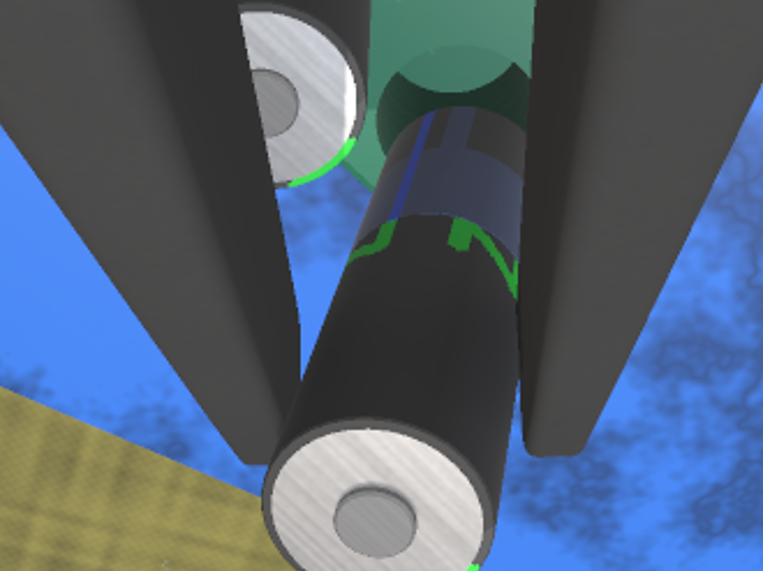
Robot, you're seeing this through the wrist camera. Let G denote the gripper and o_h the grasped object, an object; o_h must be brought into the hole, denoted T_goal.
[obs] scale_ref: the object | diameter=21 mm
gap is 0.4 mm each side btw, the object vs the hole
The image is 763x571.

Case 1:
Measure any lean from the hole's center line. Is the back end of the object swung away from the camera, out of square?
No

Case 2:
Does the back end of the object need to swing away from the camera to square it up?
Yes

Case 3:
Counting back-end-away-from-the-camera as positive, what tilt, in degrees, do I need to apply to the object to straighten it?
5 degrees

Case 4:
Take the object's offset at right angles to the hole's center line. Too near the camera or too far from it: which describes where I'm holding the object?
Too far from it.

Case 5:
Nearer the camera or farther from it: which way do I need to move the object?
Nearer the camera.

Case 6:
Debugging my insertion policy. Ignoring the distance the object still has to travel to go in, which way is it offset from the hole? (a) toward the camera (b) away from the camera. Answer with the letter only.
b

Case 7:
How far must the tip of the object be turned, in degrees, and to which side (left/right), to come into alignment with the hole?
8 degrees, left

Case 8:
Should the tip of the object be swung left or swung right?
It should be swung left.

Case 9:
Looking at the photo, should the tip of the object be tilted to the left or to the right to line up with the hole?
To the left.
